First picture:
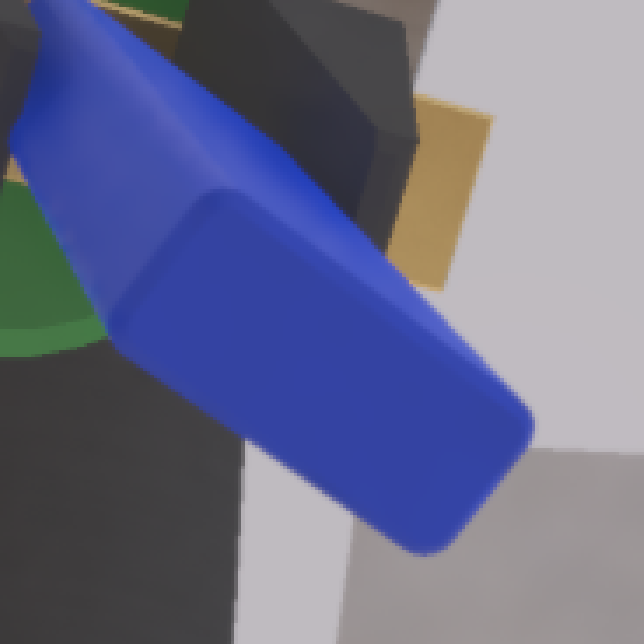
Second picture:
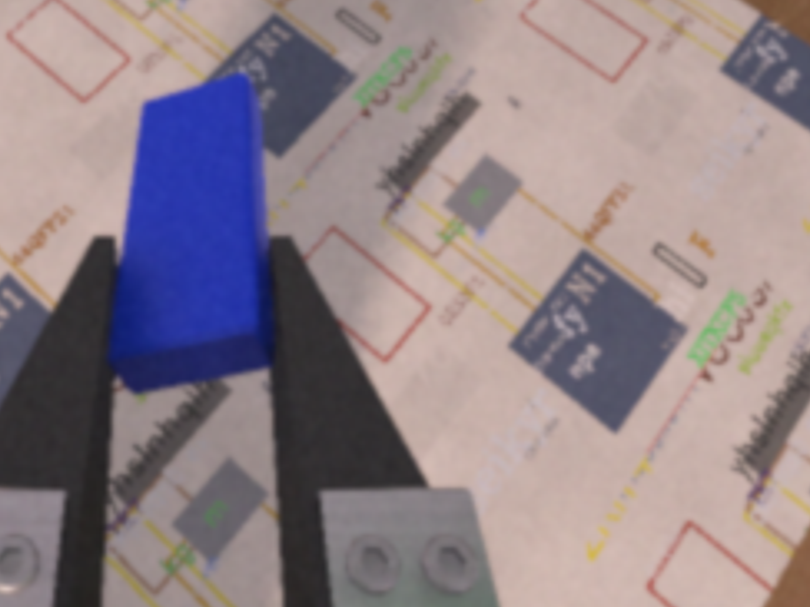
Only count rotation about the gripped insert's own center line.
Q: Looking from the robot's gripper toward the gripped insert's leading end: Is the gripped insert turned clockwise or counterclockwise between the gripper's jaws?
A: Counterclockwise

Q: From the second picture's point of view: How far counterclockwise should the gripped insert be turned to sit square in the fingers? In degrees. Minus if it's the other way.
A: -21

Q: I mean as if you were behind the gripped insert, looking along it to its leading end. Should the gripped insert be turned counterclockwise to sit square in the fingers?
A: No
